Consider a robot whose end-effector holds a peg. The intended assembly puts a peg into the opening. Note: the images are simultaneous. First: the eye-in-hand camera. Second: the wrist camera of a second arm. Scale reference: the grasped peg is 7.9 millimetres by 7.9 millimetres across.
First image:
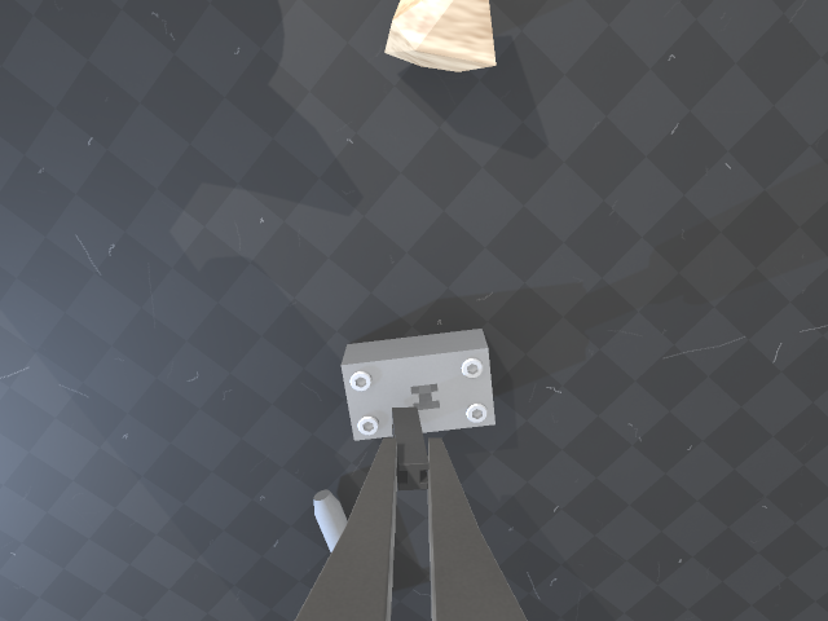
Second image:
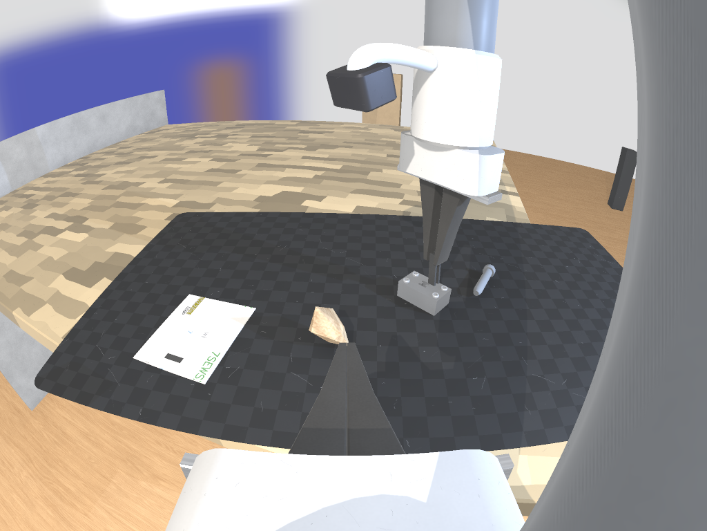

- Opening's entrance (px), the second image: x=424, y=284
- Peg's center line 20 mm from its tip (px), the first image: x=409, y=451
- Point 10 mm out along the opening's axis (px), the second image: x=425, y=275
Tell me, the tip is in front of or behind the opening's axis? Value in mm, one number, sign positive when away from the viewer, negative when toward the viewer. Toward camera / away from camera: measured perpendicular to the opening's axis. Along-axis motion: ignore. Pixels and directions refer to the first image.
6
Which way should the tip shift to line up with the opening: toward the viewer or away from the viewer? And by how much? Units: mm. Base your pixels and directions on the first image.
Toward, 6 mm
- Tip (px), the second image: x=433, y=283
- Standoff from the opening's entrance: 2 mm
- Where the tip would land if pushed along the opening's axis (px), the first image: x=404, y=415
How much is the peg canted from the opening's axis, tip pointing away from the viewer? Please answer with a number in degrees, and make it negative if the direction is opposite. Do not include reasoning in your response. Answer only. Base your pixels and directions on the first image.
1
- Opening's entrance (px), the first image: x=425, y=397
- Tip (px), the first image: x=404, y=418
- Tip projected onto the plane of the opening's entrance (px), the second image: x=433, y=284
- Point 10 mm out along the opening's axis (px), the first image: x=425, y=412
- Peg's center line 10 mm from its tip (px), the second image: x=434, y=274
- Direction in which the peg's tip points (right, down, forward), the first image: [-0.10, -0.28, 0.95]
